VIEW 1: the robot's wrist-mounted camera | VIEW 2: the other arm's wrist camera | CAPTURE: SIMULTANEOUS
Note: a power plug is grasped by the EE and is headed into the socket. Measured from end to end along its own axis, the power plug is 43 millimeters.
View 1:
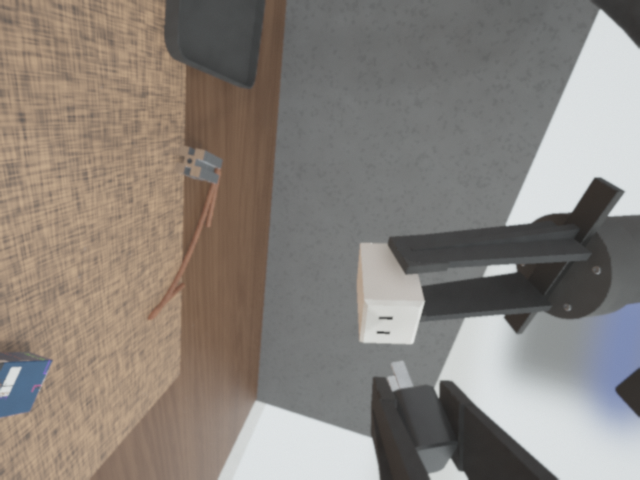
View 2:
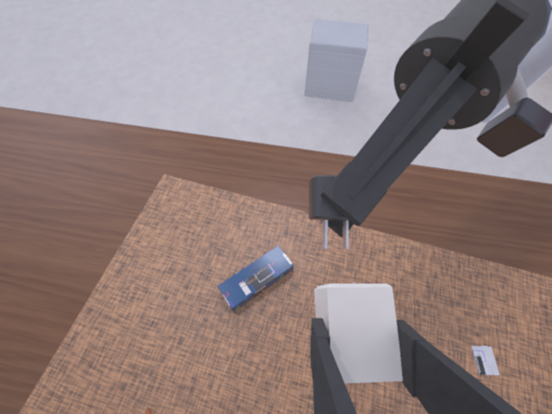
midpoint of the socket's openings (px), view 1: (384, 325)
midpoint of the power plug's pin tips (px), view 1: (394, 369)
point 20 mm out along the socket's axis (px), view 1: (388, 358)
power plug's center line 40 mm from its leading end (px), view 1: (425, 455)
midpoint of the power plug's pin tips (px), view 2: (335, 248)
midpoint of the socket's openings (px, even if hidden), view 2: (348, 285)
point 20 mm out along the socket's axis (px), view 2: (345, 251)
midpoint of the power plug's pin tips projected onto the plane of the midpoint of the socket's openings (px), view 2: (337, 285)
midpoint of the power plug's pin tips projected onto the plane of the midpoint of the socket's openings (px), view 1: (390, 334)

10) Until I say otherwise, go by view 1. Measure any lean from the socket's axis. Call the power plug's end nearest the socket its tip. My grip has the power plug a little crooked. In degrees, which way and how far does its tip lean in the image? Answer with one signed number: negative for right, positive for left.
12°

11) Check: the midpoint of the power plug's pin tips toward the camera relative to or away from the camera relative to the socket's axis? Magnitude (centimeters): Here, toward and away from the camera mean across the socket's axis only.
away, 0.8 cm

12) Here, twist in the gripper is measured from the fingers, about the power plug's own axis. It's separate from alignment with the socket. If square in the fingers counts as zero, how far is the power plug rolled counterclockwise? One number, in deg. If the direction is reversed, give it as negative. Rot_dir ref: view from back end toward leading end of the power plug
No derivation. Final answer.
0

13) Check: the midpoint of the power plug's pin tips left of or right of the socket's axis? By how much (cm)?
right, 0.3 cm

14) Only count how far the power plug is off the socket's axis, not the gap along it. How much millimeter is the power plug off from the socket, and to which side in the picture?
3 mm to the right
